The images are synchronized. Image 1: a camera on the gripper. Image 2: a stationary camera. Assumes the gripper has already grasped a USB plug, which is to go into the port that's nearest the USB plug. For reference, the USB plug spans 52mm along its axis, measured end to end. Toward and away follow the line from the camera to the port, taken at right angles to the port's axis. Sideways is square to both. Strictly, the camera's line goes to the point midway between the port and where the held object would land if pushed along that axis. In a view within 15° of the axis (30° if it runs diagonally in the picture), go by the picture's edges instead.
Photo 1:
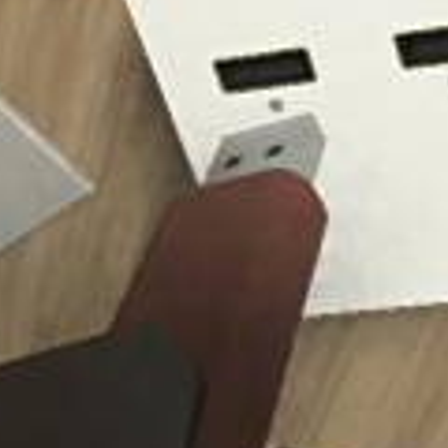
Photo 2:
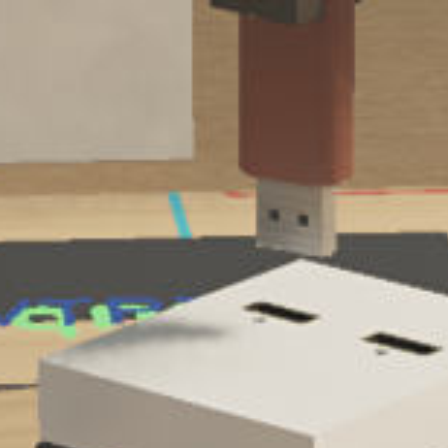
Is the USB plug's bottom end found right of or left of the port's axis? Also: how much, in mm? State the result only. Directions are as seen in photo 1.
4.2 mm right
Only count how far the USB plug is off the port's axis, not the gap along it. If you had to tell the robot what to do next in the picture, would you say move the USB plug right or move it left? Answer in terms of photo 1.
I'd say move it left.
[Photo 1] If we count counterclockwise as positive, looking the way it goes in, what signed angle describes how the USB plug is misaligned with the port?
9°
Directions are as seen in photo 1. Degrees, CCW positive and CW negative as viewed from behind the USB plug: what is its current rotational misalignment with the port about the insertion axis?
9°
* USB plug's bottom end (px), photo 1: (275, 137)
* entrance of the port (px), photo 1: (264, 70)
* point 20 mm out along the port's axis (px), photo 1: (217, 182)
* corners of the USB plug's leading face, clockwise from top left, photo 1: (222, 135), (312, 110), (328, 139), (238, 164)
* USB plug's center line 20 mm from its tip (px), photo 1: (225, 271)
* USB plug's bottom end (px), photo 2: (295, 249)
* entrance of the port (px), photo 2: (280, 312)
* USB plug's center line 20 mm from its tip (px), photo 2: (296, 124)
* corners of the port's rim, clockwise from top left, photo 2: (240, 308), (260, 301), (321, 316), (302, 324)
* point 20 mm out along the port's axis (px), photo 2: (281, 190)
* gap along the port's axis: 11.7 mm
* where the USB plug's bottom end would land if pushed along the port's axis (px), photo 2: (295, 320)
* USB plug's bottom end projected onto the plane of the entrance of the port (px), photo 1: (298, 75)
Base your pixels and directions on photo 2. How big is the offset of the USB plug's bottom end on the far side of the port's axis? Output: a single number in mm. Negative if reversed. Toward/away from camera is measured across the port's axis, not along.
-3.7
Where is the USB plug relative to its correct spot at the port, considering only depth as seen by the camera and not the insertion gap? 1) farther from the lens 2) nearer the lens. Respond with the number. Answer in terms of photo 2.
2
